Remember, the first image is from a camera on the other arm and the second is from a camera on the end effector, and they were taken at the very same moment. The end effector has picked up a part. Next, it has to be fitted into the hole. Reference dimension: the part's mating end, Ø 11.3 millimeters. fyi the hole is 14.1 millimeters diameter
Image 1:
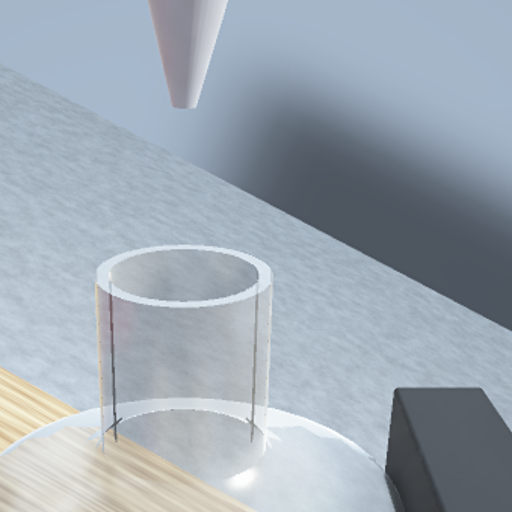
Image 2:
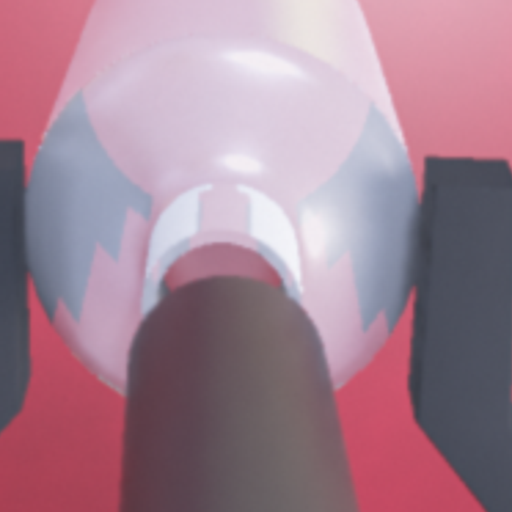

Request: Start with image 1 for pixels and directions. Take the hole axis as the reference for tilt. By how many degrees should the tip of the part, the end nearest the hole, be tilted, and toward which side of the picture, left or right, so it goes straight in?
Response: 1.9° to the right
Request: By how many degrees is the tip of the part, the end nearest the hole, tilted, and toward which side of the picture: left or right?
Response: 1.9° to the left
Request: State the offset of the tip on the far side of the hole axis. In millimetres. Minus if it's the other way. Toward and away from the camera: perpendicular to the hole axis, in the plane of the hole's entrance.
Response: 5.1
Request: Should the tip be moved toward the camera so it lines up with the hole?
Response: Yes
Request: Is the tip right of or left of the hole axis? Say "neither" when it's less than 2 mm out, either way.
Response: neither
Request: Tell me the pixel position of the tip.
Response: [183, 106]
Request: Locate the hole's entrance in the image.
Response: [183, 273]
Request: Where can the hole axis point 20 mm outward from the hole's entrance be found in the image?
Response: [183, 51]
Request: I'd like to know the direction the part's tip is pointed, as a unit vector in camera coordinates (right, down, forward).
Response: [-0.03, 0.89, 0.46]
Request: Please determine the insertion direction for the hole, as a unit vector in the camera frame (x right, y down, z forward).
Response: [0.00, 0.89, 0.46]
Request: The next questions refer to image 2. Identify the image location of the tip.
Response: [222, 305]
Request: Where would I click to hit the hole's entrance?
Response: [222, 308]
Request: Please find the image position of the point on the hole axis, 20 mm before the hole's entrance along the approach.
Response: [220, 376]
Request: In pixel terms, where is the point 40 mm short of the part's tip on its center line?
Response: [235, 472]
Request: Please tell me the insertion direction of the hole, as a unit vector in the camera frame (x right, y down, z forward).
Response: [-0.05, -0.47, 0.88]
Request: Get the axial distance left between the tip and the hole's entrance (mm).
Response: 14.4 mm
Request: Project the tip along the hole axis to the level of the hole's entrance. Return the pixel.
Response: [223, 260]
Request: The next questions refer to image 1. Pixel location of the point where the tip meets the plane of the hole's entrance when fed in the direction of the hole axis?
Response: [183, 255]
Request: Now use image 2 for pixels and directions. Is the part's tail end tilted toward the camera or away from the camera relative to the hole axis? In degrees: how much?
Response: 0.0°
